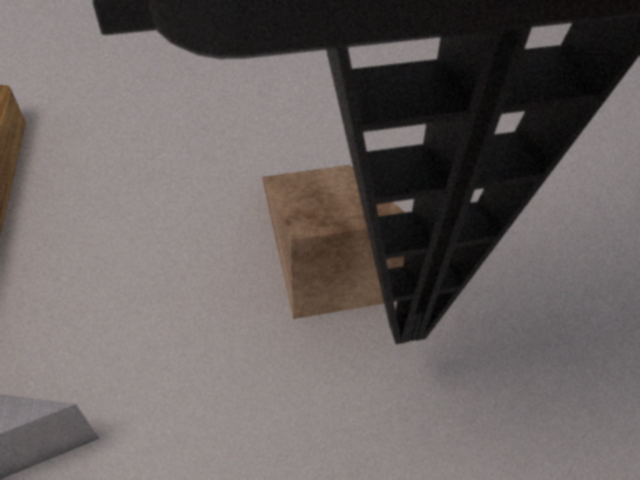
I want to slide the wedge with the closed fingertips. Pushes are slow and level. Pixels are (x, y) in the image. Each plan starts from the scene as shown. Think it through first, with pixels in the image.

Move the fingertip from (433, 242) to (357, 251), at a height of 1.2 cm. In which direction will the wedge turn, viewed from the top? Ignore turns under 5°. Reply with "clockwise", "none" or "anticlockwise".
Center of mass: (331, 231)
Looking along the push, its line passes 0.8 cm left of the center of mass.
Pushing on the left turns it clockwise.
Answer: clockwise

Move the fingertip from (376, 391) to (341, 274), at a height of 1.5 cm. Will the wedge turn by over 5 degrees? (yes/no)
Center of mass: (331, 231)
Looking along the push, its line passes 0.1 cm left of the center of mass.
That leaves almost no lever to turn it.
Answer: no

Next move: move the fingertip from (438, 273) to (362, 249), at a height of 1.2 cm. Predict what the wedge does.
Center of mass: (331, 231)
The line of the push goes through the center of mass.
The fingertip meets that side 35° from head-on, so it slides along it, and the force ends up left of the center of mass.
That turns it clockwise.
Answer: It slides, and turns clockwise by about 15° (seen from above).

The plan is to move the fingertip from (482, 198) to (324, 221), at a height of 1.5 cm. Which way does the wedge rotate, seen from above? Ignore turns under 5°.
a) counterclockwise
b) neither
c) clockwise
Center of mass: (331, 231)
Looking along the push, its line passes 0.7 cm right of the center of mass.
Pushing on the right turns it counterclockwise.
Answer: a

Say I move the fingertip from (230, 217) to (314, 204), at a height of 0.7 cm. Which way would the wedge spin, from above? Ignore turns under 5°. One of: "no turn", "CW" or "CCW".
Center of mass: (331, 231)
Looking along the push, its line passes 2.4 cm left of the center of mass.
Pushing on the left turns it clockwise.
Answer: CW

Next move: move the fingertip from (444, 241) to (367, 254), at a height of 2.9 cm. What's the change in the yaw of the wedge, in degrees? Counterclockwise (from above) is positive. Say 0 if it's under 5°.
Center of mass: (331, 231)
Looking along the push, its line passes 2.3 cm left of the center of mass.
Pushing on the left turns it clockwise.
Answer: -23

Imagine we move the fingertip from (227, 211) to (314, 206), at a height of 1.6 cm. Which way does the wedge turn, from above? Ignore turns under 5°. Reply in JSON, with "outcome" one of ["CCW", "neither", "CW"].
Center of mass: (331, 231)
Looking along the push, its line passes 1.5 cm left of the center of mass.
Pushing on the left turns it clockwise.
Answer: {"outcome": "CW"}

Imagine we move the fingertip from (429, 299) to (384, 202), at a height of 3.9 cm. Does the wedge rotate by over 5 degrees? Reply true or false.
Center of mass: (331, 231)
Looking along the push, its line passes 1.7 cm right of the center of mass.
Pushing on the right turns it counterclockwise.
Answer: true
